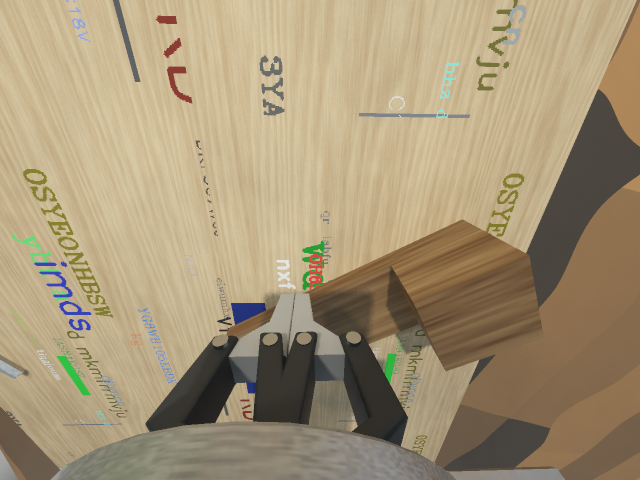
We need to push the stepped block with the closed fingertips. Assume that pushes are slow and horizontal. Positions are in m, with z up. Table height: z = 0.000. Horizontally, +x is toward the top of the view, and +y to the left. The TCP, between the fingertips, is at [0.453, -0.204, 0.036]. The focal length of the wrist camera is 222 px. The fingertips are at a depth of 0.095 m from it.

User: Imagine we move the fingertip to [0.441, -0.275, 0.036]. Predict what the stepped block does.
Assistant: It slides, and turns clockwise by about 15° (seen from above).

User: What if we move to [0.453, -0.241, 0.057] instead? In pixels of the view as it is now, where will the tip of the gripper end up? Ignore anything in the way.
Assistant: [400, 345]

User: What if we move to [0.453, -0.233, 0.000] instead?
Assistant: [350, 262]

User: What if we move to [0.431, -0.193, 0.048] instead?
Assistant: [270, 366]
